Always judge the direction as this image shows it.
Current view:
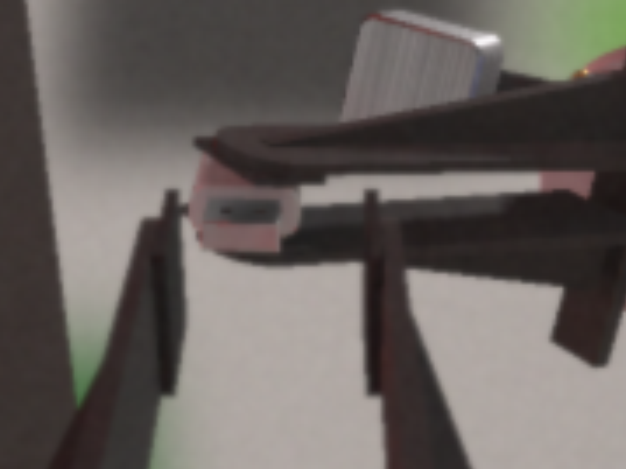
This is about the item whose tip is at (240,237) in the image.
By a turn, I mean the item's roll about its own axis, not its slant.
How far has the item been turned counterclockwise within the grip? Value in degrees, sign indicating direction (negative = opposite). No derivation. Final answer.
10

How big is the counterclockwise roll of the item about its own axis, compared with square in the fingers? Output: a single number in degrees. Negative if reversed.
10

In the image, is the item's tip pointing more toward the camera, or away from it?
toward
